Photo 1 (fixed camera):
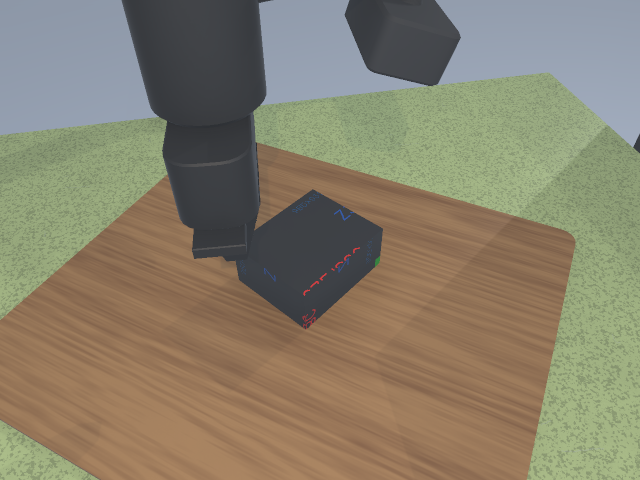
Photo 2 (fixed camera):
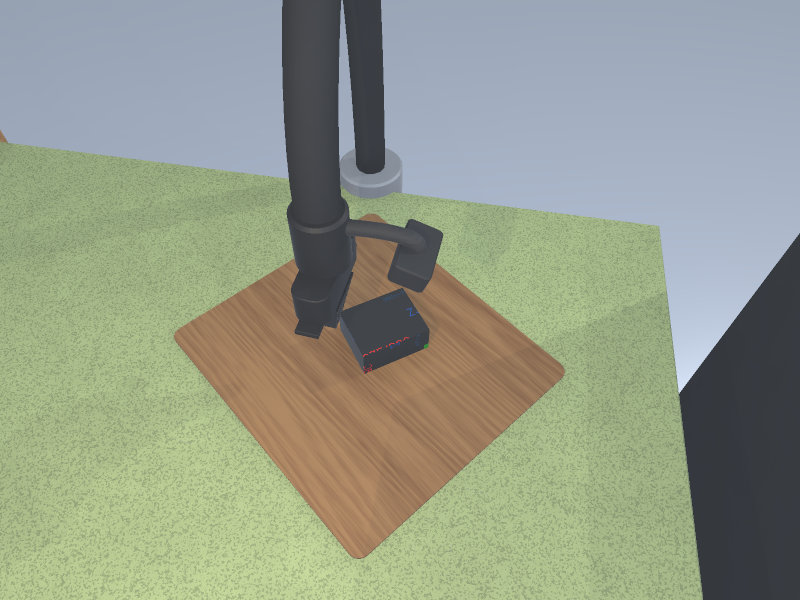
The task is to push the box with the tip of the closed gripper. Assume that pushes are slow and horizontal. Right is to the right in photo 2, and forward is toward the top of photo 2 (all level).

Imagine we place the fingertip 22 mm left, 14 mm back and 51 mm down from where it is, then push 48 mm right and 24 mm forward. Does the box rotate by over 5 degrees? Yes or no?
No
